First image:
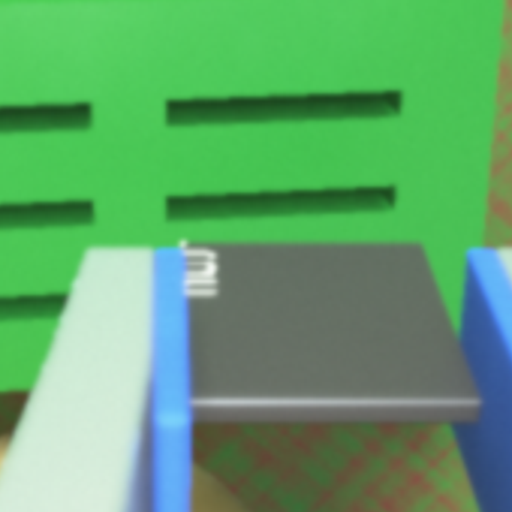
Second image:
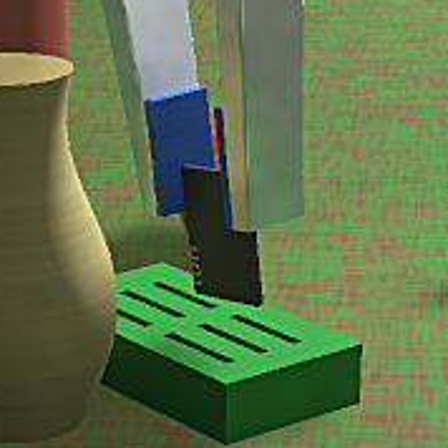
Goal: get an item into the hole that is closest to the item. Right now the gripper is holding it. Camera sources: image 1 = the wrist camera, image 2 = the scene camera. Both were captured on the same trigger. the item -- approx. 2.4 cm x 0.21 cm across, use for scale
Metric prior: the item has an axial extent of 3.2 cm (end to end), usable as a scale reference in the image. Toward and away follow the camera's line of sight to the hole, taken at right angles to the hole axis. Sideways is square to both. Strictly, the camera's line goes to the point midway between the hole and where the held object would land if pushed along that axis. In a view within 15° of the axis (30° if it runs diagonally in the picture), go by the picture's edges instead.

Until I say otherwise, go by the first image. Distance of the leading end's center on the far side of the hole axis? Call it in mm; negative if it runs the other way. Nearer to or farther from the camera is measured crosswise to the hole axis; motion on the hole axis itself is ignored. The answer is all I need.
1
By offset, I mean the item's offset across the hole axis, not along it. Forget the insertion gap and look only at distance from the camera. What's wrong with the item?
Too far from the camera.
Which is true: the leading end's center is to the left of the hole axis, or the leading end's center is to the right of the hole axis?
left
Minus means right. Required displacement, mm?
-1 mm
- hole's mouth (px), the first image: (281, 203)
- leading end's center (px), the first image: (300, 250)
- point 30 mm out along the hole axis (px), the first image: (349, 320)
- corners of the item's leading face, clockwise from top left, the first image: (181, 241), (421, 241), (419, 260), (181, 260)
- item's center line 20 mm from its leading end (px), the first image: (319, 343)
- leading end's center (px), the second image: (228, 299)
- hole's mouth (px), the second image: (232, 338)
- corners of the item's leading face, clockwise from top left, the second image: (194, 293), (201, 291), (263, 305), (256, 307)
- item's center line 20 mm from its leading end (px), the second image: (219, 219)
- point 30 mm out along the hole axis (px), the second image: (233, 220)
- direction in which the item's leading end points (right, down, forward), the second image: [0.13, 0.93, 0.35]
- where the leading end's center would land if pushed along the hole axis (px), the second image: (228, 339)
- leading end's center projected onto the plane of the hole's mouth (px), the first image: (280, 214)
